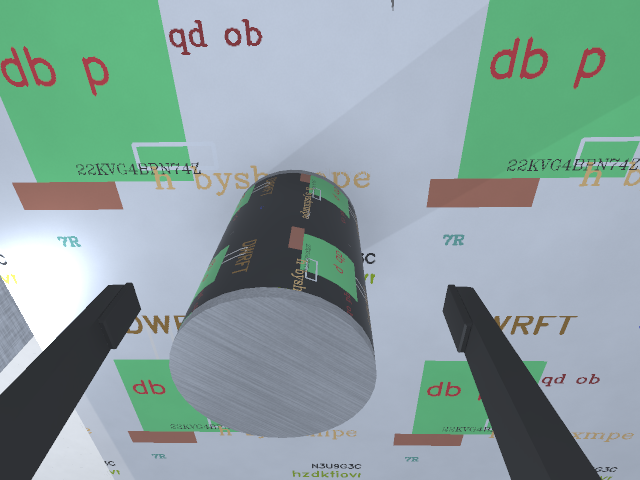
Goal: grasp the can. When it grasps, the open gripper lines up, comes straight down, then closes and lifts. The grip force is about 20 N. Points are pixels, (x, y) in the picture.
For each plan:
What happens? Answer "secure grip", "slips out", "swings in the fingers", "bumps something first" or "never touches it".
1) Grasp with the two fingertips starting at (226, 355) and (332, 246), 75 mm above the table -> secure grip
